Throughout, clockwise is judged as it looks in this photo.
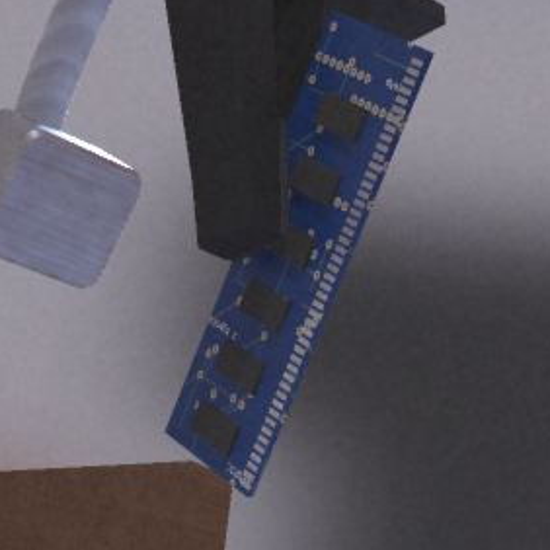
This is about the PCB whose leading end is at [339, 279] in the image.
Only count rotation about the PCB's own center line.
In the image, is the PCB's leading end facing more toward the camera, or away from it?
toward
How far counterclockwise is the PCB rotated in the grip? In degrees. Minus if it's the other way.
6.0
